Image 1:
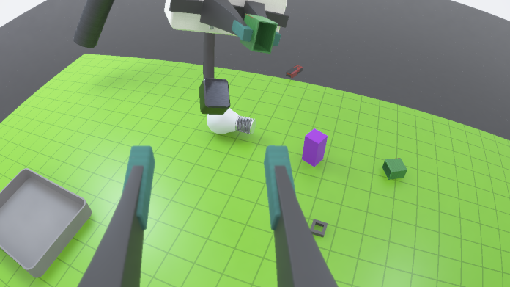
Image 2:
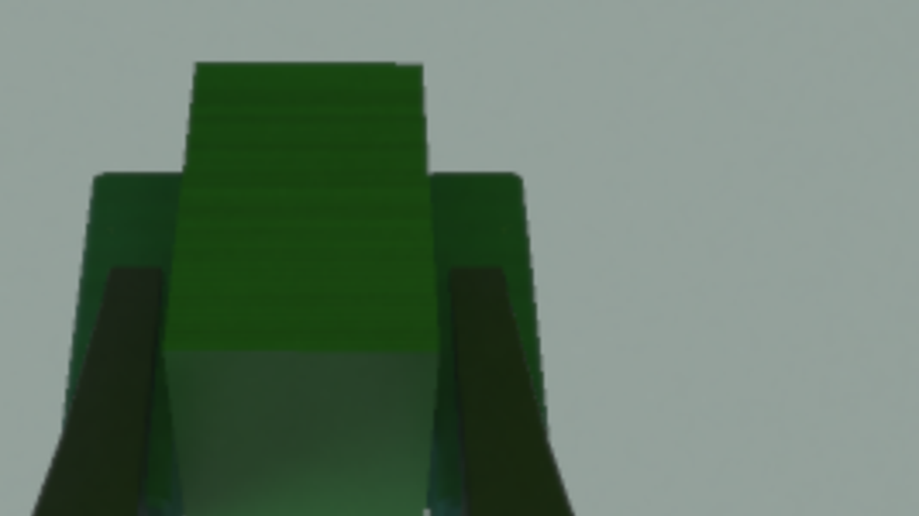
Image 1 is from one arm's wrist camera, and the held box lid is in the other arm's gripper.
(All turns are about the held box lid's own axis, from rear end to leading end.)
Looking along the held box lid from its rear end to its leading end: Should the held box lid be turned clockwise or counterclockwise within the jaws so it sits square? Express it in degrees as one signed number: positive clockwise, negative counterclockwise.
0.0
